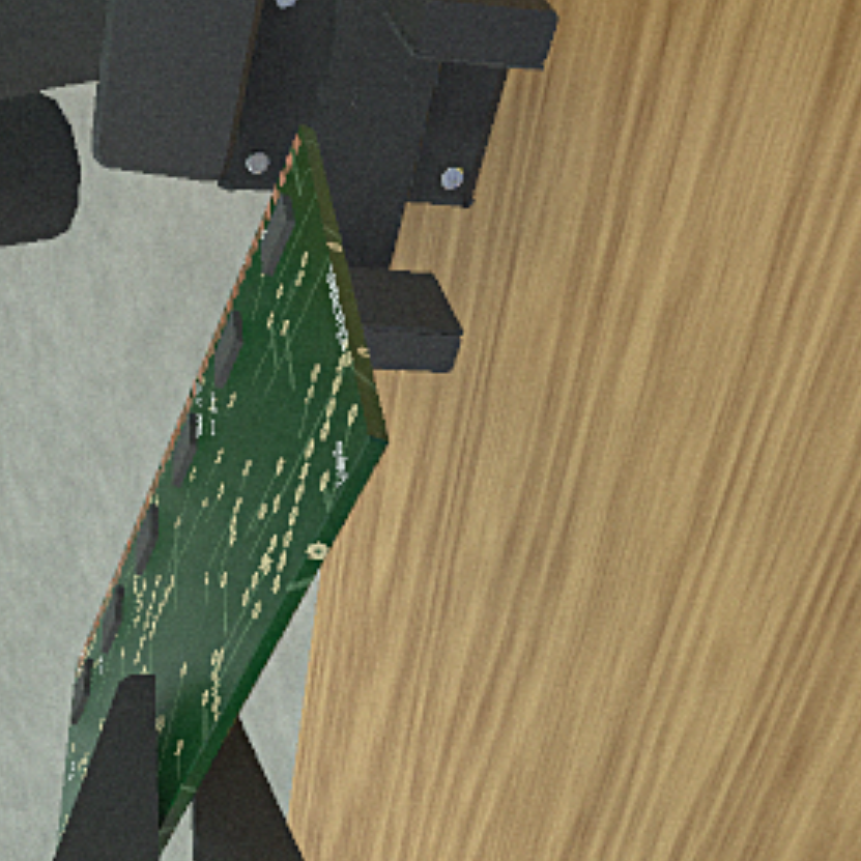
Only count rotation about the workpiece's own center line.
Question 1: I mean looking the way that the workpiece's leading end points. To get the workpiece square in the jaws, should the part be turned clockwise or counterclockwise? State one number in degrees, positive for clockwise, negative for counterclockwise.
-18

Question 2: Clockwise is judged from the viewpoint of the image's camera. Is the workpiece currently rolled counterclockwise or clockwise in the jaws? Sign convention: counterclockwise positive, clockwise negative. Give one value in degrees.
-18

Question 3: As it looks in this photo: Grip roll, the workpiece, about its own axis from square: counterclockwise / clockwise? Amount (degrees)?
Clockwise, 18°
